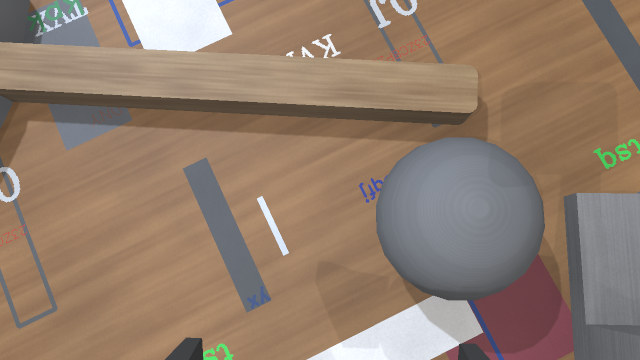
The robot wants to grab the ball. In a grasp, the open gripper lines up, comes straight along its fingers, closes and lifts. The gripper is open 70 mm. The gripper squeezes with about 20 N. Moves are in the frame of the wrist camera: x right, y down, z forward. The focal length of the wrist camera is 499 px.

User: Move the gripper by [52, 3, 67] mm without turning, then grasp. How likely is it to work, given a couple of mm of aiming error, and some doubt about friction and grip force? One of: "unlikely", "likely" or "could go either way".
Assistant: unlikely

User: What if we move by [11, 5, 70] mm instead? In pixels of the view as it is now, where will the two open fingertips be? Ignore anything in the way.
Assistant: [268, 305] and [437, 308]

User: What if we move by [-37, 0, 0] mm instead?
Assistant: [69, 349] and [323, 355]

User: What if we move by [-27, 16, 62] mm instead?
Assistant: [170, 336] and [345, 340]

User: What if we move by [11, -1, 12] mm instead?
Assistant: [249, 333] and [484, 338]

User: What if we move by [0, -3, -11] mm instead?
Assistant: [192, 351] and [470, 357]
